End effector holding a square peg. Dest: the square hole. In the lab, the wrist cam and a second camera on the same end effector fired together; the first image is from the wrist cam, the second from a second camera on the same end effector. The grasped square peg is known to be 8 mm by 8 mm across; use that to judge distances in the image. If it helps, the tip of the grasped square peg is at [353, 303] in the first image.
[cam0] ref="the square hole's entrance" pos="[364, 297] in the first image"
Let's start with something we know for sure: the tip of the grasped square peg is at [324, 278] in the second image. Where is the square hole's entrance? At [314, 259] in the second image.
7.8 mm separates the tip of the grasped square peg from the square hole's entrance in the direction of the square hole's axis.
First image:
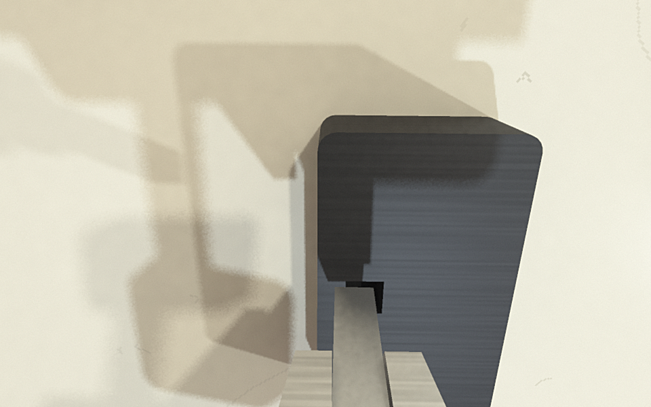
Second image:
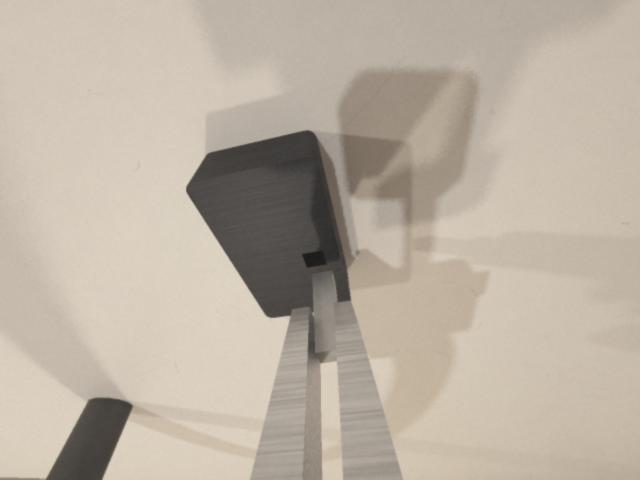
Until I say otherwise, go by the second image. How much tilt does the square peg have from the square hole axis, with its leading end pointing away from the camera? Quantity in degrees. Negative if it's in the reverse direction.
0
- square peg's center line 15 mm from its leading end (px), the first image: [355, 353]
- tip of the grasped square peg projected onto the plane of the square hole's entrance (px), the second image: [323, 264]
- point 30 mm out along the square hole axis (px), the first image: [378, 403]
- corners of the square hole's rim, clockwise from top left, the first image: [345, 281], [384, 281], [381, 313], [344, 313]
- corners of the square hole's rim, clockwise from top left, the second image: [301, 254], [322, 250], [326, 264], [306, 267]
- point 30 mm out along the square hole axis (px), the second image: [315, 323]

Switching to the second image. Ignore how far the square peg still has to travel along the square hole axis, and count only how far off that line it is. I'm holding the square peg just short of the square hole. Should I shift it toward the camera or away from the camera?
I should shift it toward the camera.

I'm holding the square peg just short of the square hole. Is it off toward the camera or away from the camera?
It's off away from the camera.
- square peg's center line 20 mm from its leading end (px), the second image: [327, 322]
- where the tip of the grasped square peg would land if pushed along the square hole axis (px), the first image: [351, 283]
